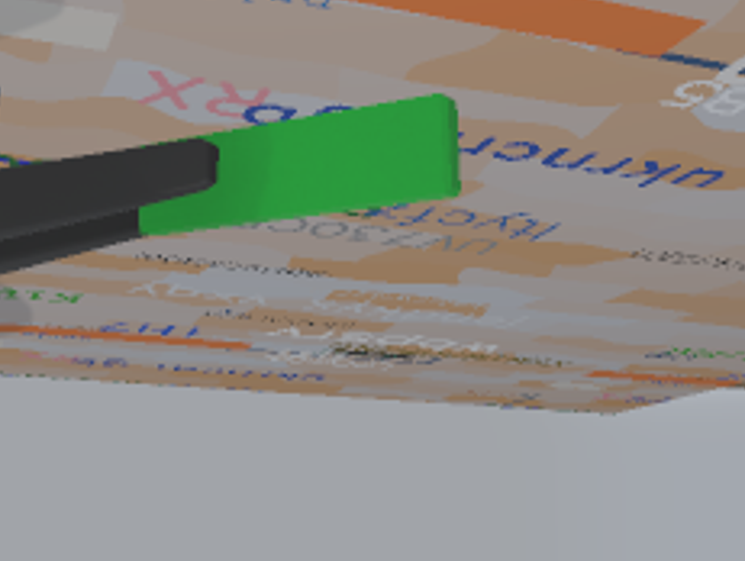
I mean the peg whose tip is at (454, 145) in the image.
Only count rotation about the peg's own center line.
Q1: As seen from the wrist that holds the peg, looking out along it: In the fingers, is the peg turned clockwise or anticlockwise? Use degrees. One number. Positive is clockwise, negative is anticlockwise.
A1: 12
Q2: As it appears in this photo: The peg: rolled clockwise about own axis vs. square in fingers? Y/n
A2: no
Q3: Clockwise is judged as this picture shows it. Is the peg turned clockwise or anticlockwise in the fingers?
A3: anticlockwise
